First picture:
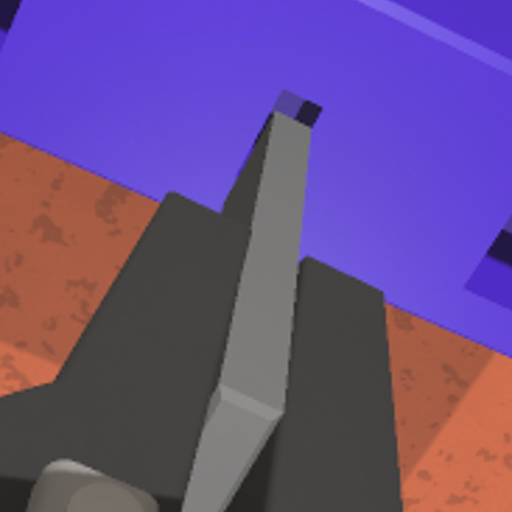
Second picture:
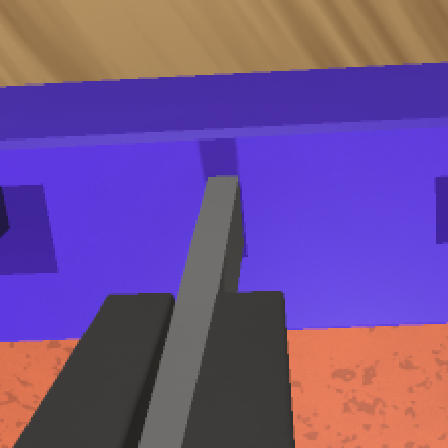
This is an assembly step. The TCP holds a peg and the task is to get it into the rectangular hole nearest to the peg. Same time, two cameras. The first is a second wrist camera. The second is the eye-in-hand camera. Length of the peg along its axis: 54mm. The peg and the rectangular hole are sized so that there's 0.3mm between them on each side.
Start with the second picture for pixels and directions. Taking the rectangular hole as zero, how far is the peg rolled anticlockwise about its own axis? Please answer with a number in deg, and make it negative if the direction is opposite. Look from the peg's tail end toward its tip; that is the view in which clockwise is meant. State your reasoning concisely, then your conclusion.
Across its tip, its midline runs from (215, 209) to (238, 209)
Matched to the rectangular hole, that would run from (215, 210) to (238, 208)
So it's rolled about 2° clockwise
Final answer: -2
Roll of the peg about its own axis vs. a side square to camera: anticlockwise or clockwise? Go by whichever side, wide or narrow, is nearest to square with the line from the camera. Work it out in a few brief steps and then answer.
Across its tip, its midline runs from (215, 209) to (238, 209)
Square to the camera, that would run from (215, 207) to (238, 211)
So it's rolled about 14° anticlockwise
Final answer: anticlockwise
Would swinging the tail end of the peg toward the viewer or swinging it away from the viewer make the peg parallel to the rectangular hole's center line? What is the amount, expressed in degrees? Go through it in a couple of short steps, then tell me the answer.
If it were straight, the peg would be seen about 26° from end-on
It's seen about 34° from end-on
Its tail end leans 34 - 26 = 8° away from the viewer, so its tip points toward the viewer
Final answer: 8° toward
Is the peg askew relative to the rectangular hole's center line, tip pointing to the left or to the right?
left
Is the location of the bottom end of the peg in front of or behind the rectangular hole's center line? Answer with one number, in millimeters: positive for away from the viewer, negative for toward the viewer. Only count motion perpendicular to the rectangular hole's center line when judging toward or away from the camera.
-2.6
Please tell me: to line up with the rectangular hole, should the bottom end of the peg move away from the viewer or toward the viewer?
away
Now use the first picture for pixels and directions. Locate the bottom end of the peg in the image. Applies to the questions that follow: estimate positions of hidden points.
(268, 162)
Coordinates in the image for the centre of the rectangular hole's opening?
(278, 142)
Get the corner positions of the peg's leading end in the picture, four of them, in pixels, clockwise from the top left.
(277, 114), (305, 128), (259, 209), (231, 196)
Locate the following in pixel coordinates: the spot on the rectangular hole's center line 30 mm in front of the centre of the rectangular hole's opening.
(239, 300)
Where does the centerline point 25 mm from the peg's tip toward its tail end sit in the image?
(247, 266)
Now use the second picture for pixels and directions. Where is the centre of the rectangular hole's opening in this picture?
(228, 220)
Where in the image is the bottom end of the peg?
(227, 209)
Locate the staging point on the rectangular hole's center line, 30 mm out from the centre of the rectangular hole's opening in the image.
(201, 323)
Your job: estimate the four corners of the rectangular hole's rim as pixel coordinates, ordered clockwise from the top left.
(208, 183), (241, 182), (248, 256), (216, 258)
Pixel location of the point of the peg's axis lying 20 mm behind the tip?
(212, 286)
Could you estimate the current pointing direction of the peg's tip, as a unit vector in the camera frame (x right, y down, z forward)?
[0.00, -0.41, 0.91]
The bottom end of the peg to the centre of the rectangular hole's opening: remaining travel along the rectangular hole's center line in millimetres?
1.0 mm
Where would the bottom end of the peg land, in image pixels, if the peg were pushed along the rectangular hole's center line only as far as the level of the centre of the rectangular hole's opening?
(227, 206)
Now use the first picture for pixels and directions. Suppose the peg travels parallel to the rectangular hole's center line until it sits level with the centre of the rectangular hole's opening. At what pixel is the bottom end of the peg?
(269, 158)
